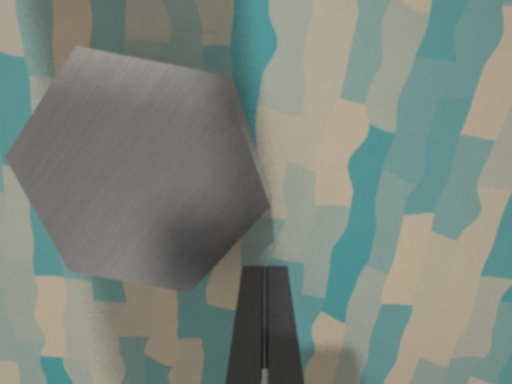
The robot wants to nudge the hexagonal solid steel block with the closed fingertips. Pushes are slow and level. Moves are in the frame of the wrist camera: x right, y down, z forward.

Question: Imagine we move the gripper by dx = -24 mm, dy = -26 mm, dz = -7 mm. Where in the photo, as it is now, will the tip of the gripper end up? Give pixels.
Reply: (192, 212)

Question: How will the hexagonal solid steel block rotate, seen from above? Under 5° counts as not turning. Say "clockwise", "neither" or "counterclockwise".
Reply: neither

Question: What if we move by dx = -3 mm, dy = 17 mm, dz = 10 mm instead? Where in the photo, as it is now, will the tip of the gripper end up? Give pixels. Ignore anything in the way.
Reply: (255, 326)

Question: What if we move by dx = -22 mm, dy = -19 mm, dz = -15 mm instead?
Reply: (194, 237)

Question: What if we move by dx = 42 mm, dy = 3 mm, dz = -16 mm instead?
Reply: (408, 314)
